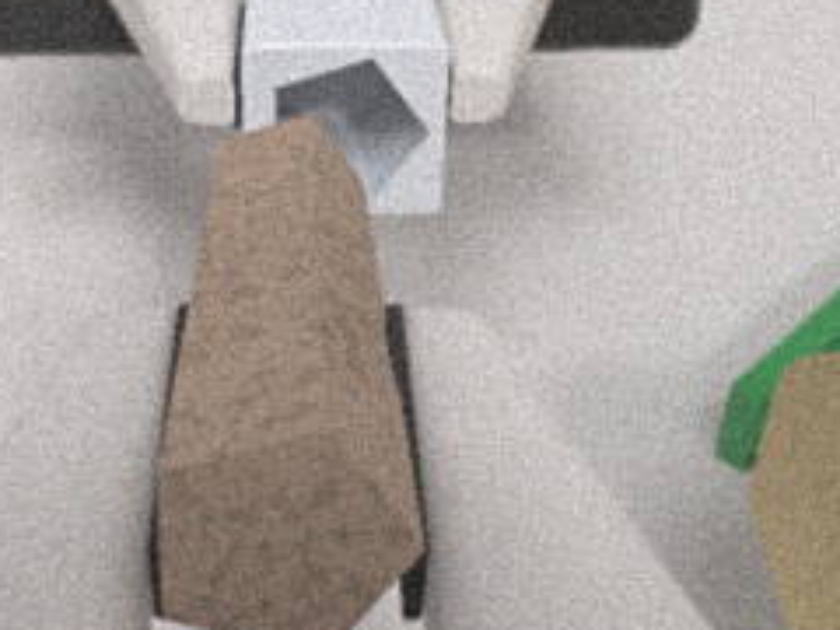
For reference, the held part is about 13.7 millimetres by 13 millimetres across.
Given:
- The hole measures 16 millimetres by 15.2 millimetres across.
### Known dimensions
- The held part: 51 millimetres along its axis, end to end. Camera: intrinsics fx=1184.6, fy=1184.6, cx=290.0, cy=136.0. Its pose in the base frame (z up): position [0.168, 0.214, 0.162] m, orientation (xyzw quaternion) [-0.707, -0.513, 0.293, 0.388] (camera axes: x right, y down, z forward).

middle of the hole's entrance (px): x=344, y=133
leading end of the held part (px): x=285, y=185
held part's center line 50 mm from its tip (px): x=278, y=539
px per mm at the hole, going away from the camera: 9.1
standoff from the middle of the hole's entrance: 10.6 mm
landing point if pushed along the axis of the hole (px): x=286, y=132
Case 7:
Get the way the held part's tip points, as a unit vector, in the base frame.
[-0.93, 0.29, -0.24]
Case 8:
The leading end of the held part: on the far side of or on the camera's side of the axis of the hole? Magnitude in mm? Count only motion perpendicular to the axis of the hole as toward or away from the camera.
camera's side, 0.3 mm
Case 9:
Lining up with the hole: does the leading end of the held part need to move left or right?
right
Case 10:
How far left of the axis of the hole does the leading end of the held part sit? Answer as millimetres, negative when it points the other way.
5.7
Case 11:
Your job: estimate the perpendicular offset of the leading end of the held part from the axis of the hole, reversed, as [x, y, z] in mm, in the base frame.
[1.7, 5.4, -0.2]
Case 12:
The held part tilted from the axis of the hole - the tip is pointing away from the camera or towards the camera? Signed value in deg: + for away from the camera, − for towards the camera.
9
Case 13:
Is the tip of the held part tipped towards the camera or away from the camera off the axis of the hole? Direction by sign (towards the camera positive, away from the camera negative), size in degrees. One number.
-9
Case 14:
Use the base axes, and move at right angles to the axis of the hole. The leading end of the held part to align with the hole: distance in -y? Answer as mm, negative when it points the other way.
-5.4
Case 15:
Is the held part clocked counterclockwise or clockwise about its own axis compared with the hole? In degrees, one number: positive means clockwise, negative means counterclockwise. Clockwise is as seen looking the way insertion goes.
1
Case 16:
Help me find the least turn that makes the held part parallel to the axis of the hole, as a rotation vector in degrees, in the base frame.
[3, 9, 0]
